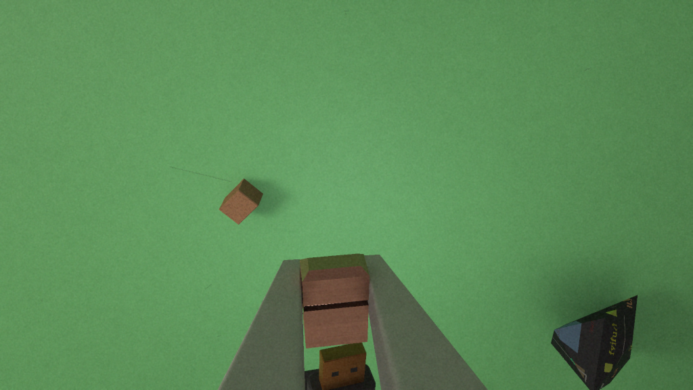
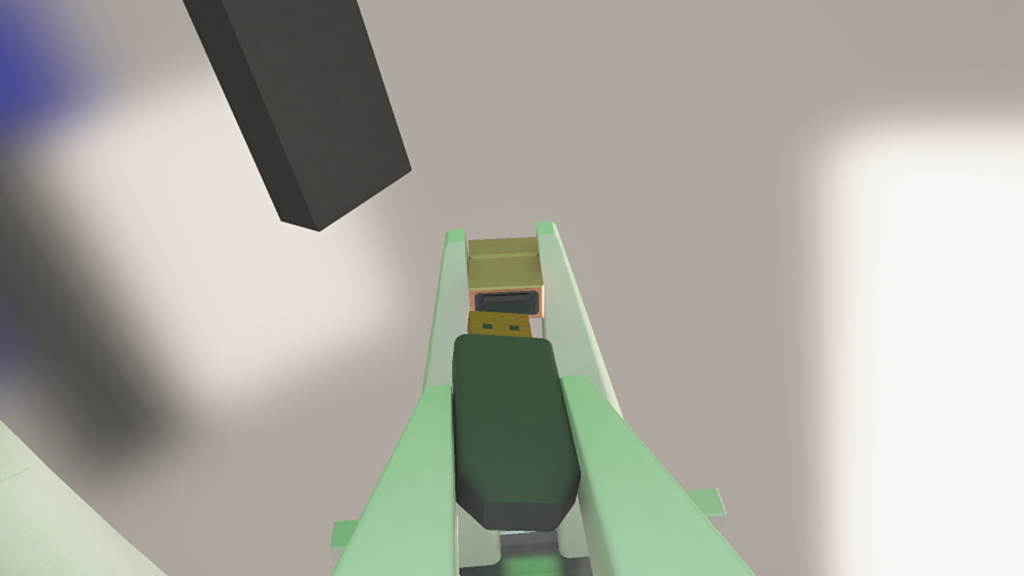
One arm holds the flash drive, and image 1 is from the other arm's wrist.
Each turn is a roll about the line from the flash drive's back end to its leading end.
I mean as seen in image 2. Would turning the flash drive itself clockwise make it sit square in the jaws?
no
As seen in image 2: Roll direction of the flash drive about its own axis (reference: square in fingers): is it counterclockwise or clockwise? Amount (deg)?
clockwise, 9°
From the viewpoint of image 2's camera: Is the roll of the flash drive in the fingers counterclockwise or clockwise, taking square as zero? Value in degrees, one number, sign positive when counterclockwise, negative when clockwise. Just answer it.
-9
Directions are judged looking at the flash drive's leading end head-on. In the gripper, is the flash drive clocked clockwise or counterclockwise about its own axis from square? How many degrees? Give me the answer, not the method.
counterclockwise, 9°
